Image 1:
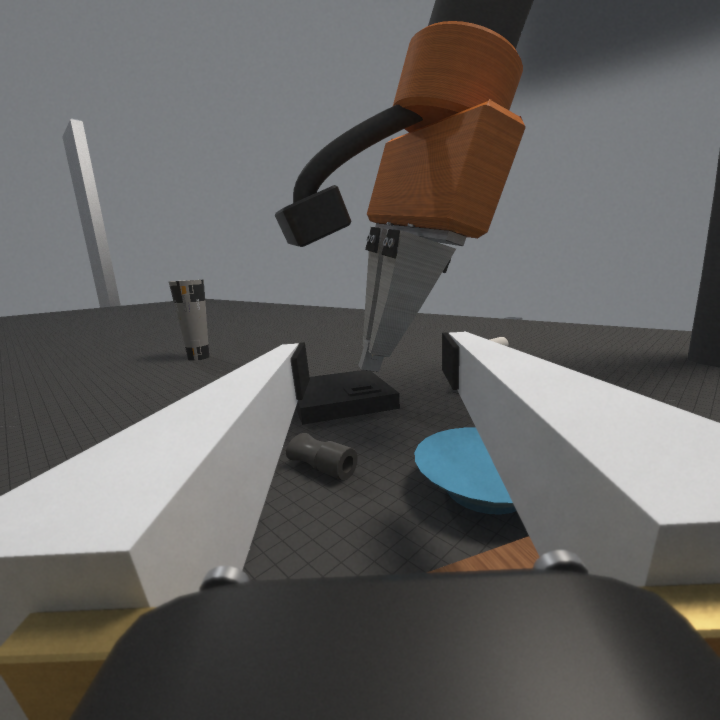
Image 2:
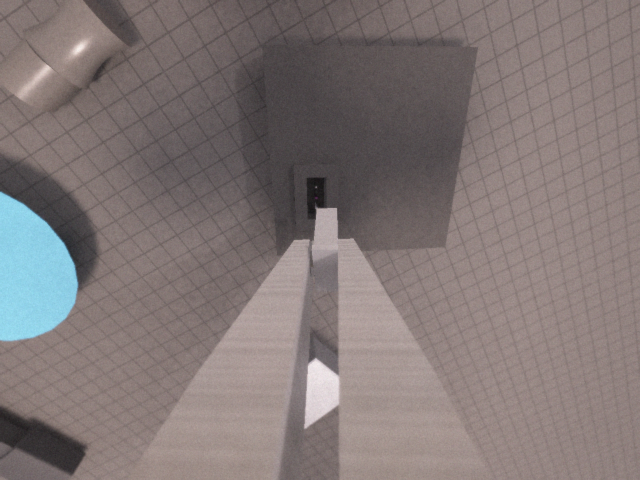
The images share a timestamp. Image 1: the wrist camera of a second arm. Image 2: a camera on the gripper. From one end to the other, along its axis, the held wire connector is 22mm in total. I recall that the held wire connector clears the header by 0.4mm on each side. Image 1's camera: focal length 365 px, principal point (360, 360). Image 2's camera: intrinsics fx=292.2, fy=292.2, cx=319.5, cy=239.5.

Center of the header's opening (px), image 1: (362, 388)
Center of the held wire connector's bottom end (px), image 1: (368, 369)
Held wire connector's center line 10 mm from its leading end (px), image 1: (372, 357)
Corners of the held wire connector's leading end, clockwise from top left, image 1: (358, 366), (375, 369), (379, 372), (361, 369)
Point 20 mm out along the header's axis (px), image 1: (361, 363)
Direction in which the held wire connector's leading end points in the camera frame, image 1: [-0.27, 0.92, 0.28]
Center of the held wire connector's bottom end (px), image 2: (327, 226)
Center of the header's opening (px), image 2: (316, 198)
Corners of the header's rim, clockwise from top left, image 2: (306, 177), (326, 177), (326, 218), (307, 219)
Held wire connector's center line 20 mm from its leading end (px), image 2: (326, 266)
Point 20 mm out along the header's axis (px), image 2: (321, 213)
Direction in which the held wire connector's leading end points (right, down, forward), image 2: [0.04, -0.63, 0.78]
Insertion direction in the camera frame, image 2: [-0.09, -0.37, 0.92]
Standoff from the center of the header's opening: 14 mm
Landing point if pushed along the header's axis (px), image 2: (323, 215)
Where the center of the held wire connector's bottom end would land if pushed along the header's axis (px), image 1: (369, 386)
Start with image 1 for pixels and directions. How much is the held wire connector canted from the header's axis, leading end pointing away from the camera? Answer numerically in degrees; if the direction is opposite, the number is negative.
3
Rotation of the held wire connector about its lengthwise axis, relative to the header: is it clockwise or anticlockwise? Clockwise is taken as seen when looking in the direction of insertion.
Anticlockwise
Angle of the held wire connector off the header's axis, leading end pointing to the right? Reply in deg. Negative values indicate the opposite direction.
-18
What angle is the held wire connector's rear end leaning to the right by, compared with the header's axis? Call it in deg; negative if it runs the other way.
18
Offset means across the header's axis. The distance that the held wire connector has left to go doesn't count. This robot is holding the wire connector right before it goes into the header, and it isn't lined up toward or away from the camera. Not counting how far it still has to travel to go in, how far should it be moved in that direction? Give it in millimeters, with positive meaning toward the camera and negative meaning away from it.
+4 mm
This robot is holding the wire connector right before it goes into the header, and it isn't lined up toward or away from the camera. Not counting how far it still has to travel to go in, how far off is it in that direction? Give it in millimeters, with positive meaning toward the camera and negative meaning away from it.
-4 mm
